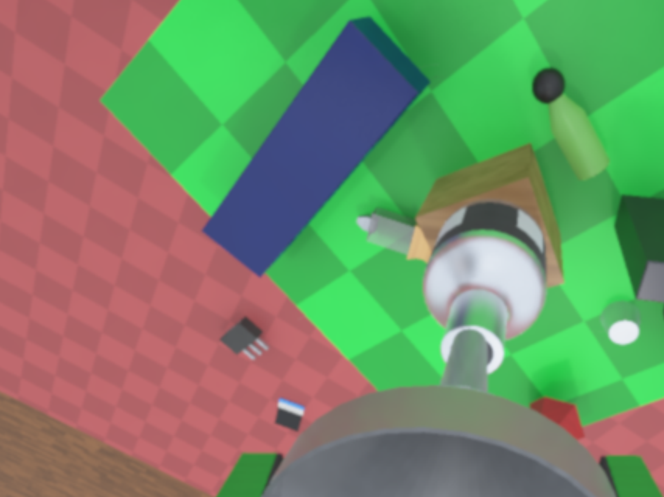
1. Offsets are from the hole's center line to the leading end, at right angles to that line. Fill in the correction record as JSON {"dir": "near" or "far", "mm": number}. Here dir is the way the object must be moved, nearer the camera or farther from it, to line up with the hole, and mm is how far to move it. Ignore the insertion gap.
{"dir": "far", "mm": 11.2}

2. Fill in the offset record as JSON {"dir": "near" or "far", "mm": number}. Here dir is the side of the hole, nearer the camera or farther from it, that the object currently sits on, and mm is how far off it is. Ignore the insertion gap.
{"dir": "near", "mm": 11.2}

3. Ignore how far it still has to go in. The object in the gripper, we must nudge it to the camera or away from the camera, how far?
Away from the camera, 11.2 mm.

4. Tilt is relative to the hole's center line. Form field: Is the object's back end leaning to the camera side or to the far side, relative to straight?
The back end leans 8° to the camera side.

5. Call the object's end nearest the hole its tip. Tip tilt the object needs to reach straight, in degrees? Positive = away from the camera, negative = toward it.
-8°
